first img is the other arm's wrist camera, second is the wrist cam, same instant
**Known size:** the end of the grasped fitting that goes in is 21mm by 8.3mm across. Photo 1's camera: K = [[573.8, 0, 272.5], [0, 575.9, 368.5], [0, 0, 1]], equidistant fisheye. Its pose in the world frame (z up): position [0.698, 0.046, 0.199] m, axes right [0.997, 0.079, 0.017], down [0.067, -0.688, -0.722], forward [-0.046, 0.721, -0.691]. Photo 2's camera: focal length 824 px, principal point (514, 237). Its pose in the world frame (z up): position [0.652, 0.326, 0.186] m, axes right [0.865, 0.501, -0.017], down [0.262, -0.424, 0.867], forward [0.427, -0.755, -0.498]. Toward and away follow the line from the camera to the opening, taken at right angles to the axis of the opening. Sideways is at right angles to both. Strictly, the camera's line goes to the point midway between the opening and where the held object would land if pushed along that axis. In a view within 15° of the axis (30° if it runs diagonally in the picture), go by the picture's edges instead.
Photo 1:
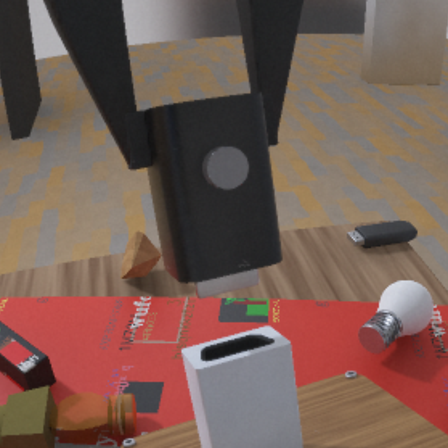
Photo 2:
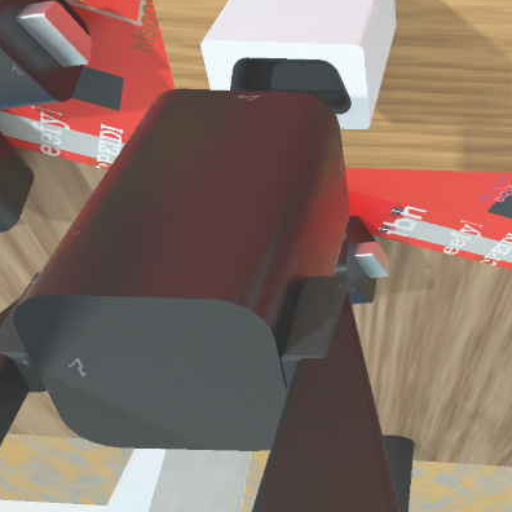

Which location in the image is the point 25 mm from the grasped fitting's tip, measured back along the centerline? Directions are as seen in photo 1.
(213, 211)

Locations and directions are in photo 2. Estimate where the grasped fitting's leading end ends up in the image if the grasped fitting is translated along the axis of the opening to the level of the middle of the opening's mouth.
(288, 87)

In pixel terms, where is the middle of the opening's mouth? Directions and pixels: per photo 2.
(288, 86)

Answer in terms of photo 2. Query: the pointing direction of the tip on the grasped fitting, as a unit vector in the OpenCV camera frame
[0.01, -0.64, 0.77]

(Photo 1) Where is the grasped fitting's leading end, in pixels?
(225, 288)

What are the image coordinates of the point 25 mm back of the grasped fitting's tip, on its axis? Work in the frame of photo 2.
(230, 222)

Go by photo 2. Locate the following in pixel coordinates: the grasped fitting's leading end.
(265, 140)

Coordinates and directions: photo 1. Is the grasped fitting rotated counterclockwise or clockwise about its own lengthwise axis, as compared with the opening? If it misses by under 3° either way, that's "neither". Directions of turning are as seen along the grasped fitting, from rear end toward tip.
neither

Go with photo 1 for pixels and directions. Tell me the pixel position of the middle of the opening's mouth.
(234, 346)

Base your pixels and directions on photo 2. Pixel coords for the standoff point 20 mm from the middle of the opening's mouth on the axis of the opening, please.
(265, 138)

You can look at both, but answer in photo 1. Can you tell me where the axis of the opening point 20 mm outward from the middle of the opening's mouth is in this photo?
(225, 288)

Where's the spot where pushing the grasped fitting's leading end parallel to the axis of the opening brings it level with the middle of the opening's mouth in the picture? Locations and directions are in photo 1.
(235, 346)
